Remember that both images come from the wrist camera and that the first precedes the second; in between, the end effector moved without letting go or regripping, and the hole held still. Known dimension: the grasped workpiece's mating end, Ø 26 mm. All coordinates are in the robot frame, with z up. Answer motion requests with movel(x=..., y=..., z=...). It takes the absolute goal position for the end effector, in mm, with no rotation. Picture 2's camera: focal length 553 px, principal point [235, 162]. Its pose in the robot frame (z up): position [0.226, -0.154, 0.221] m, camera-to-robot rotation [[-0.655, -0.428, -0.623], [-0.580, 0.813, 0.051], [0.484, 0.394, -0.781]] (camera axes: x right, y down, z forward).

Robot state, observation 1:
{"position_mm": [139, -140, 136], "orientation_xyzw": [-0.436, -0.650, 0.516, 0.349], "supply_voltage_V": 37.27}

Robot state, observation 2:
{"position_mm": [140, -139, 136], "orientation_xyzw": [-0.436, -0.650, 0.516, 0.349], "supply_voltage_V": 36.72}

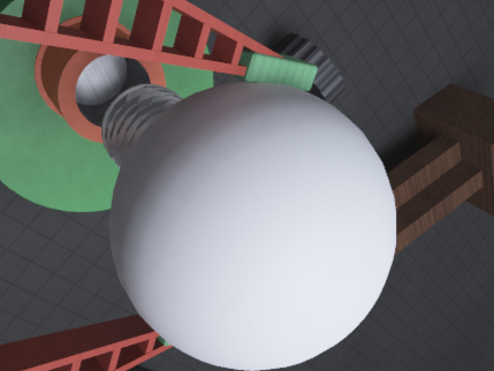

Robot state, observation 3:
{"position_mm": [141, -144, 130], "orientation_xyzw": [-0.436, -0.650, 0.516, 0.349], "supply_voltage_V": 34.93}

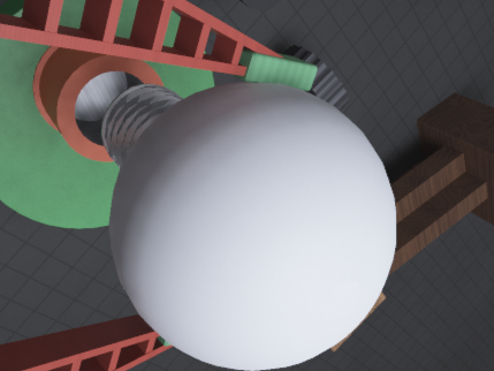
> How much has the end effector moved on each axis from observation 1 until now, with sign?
[2, -4, -6]
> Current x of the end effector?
141
